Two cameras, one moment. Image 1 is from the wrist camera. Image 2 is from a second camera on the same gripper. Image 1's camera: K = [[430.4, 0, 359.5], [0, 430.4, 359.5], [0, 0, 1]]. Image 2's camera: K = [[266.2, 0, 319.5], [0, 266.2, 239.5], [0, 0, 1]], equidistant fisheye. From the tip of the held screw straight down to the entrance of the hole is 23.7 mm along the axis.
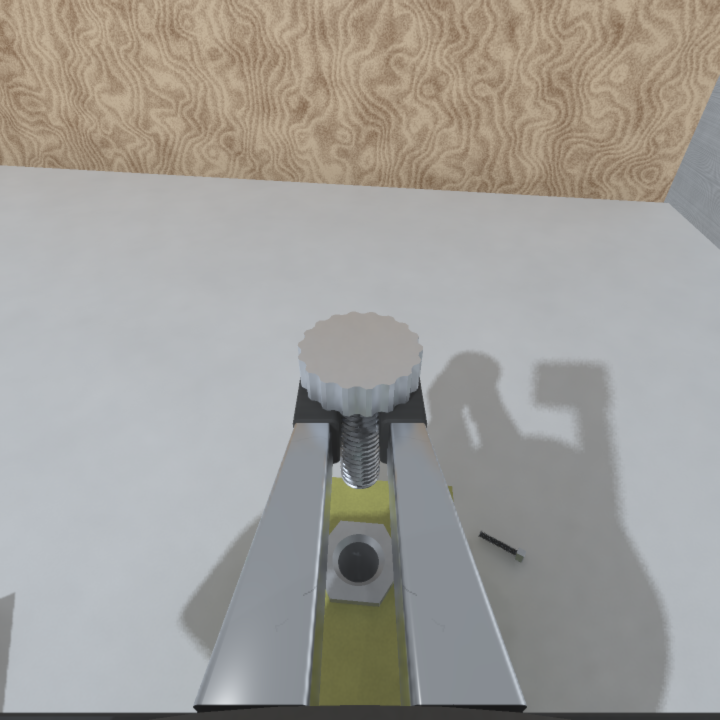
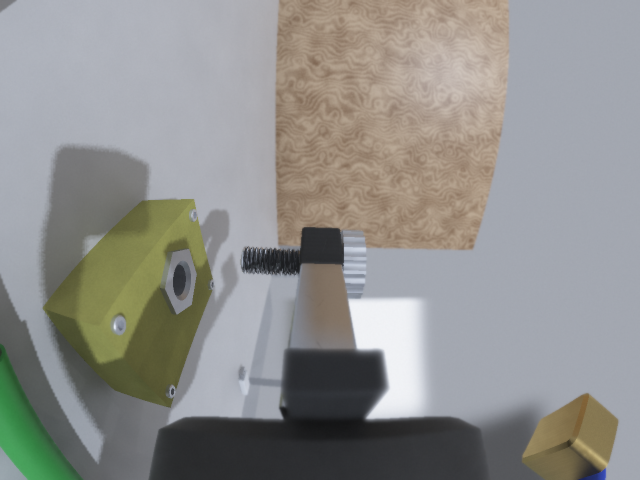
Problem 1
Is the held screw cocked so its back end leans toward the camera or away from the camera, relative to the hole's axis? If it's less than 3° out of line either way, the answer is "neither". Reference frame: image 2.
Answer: neither

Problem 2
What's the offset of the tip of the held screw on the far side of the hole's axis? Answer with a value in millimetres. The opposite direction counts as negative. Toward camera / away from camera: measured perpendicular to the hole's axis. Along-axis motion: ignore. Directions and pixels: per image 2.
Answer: 10.4

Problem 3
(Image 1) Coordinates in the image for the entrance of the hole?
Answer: (358, 558)

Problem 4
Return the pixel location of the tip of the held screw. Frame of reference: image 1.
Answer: (360, 473)

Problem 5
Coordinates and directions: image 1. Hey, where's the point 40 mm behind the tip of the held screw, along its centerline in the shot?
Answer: (360, 374)

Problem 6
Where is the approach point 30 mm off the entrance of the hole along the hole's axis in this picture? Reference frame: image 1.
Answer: (358, 504)

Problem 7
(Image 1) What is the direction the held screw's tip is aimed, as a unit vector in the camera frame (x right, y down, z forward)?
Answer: [0.00, 0.77, 0.64]

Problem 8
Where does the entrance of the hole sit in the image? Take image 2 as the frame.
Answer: (182, 280)

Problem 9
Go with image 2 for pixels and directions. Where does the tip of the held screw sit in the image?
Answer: (244, 259)

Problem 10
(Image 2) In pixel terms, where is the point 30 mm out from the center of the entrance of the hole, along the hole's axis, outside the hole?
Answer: (252, 285)

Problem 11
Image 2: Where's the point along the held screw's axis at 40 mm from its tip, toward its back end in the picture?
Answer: (339, 264)

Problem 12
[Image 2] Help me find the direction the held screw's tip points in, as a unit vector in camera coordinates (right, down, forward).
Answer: [-1.00, -0.04, -0.01]

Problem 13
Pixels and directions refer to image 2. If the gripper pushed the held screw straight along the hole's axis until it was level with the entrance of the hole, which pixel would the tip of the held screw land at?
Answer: (194, 257)

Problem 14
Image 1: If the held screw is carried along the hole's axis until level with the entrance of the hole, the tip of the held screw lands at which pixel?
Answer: (360, 516)
